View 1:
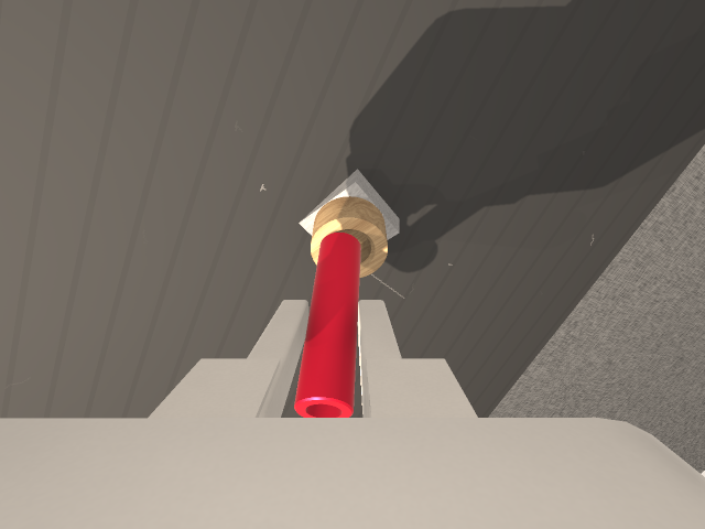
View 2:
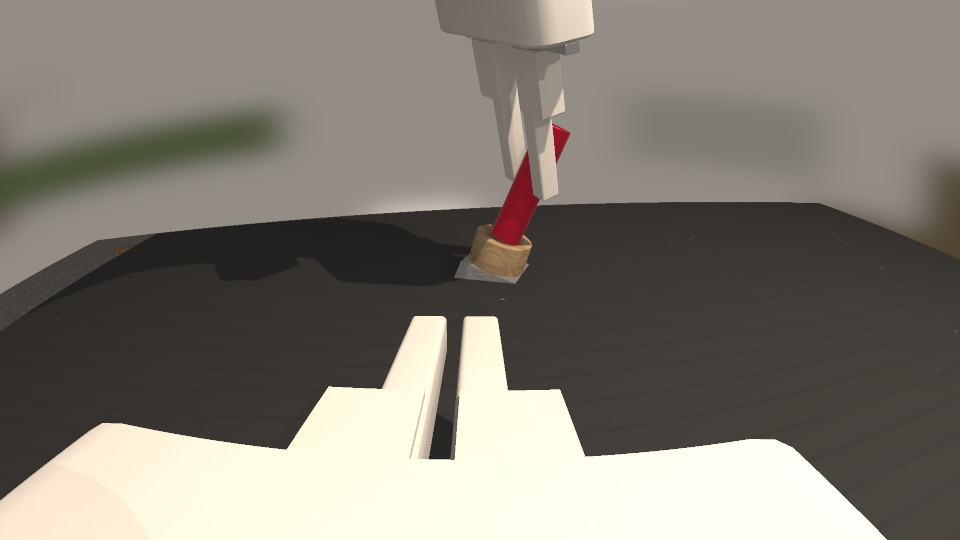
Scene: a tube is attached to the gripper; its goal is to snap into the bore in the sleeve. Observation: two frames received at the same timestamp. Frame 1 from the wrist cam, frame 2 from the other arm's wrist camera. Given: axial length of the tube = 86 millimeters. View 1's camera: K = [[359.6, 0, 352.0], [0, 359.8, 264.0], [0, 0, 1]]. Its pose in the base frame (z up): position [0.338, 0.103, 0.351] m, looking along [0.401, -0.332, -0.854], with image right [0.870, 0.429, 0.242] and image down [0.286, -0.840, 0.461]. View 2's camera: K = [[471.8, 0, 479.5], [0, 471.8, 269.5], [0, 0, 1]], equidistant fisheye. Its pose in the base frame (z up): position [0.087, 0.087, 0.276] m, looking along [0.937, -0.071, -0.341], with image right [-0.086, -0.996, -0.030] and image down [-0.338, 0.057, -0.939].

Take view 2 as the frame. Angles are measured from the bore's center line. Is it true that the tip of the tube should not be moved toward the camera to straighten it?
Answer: Yes

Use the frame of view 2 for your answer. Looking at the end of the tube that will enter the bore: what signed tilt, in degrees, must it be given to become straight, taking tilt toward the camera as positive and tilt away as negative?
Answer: -2°

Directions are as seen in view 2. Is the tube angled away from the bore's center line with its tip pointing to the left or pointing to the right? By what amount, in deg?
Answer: Left, 7°

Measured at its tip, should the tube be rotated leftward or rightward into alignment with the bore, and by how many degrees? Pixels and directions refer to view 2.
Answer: Rightward, 7°

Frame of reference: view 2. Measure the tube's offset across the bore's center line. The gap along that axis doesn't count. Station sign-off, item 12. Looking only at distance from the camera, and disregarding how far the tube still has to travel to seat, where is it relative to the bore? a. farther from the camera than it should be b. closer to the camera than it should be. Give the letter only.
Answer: b
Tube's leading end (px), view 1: (340, 247)
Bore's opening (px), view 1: (349, 250)
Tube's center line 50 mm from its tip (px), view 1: (332, 327)
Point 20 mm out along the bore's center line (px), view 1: (349, 275)
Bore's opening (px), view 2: (504, 236)
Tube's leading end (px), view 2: (505, 237)
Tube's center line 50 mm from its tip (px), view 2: (534, 174)
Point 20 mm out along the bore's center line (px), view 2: (512, 211)
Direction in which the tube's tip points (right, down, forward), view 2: [-0.38, 0.84, 0.39]
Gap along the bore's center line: 1 mm
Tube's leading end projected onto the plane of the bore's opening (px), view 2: (504, 239)
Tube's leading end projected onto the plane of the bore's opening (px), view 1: (340, 246)

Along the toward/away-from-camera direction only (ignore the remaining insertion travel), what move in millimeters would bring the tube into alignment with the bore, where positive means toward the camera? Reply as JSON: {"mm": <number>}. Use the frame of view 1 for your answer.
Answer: {"mm": -3}

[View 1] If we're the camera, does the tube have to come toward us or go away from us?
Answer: away from us
